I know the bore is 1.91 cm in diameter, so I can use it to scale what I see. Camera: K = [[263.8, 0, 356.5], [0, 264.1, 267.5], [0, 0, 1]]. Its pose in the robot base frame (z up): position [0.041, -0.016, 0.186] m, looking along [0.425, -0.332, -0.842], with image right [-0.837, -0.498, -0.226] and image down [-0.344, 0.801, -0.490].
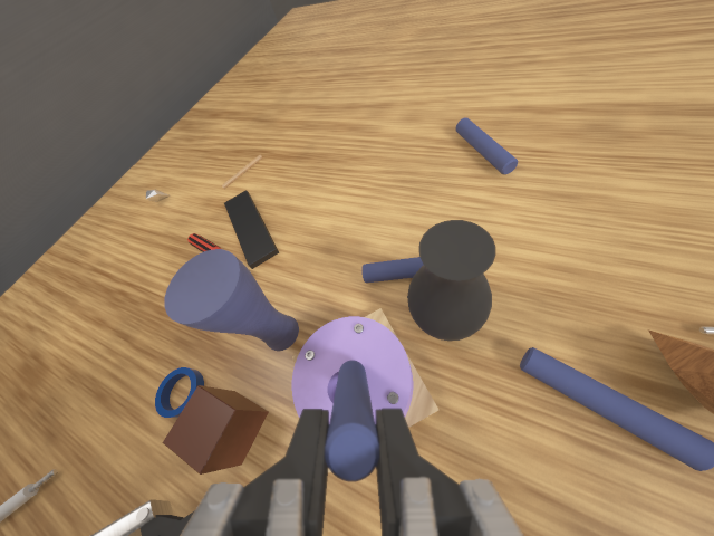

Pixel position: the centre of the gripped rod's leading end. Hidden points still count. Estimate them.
x=352, y=373
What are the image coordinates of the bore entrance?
x=343, y=388
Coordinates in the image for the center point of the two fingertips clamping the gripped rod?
x=352, y=428
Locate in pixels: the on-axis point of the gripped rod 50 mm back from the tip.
x=352, y=412
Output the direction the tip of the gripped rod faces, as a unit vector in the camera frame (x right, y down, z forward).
[-0.02, 0.11, 0.99]
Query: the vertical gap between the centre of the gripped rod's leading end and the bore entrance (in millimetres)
4.0 mm
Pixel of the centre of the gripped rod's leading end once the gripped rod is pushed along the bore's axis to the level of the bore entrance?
x=353, y=374
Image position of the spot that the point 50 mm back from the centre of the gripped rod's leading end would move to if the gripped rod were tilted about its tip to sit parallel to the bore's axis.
x=322, y=354
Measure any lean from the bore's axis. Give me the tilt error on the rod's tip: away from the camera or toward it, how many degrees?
Away from the camera, 23.1°
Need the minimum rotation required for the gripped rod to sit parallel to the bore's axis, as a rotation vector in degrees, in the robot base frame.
[14, 24, 0]
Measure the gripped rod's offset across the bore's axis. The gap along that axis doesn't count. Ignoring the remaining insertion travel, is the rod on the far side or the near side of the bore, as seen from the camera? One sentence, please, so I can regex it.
It is on the near side.
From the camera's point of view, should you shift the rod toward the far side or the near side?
The far side
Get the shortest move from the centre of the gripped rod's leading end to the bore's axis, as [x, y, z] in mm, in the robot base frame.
[1.5, 9.0, 0.0]
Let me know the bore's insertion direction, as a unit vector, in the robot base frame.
[0.00, 0.00, -1.00]
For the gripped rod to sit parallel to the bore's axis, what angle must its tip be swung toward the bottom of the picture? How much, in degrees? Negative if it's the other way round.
15.5
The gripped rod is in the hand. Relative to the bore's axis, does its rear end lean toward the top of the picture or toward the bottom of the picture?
down
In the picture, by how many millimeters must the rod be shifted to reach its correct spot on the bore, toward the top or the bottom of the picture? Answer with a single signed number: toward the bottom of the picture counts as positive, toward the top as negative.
+8.9 mm
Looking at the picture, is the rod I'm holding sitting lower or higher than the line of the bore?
higher
